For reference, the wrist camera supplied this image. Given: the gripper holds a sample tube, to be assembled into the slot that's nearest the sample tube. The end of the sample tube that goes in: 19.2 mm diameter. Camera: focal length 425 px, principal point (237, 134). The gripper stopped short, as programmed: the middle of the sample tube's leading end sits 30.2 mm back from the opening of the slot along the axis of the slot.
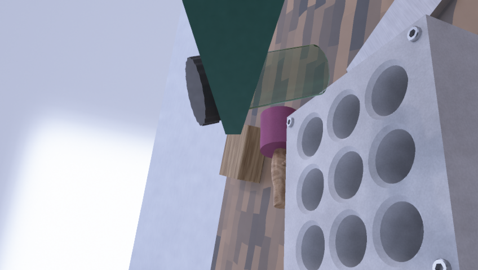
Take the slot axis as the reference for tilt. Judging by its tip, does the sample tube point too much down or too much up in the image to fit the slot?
up
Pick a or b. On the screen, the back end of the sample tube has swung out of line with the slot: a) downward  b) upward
a
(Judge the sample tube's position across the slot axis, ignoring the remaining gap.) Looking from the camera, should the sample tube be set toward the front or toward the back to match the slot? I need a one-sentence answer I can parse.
It should be set toward the front.
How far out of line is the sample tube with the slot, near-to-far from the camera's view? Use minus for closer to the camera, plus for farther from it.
+1.8 mm
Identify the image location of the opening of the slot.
(384, 89)
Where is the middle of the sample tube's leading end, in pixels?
(317, 69)
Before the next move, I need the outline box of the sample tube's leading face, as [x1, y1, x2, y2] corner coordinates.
[306, 46, 329, 92]
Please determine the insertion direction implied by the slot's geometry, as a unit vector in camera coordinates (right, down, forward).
[0.92, 0.21, 0.34]
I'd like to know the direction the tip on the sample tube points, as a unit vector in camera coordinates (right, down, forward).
[0.93, -0.21, 0.29]
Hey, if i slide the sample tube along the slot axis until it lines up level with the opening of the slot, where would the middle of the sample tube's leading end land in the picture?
(382, 89)
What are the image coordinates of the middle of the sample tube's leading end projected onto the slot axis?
(319, 69)
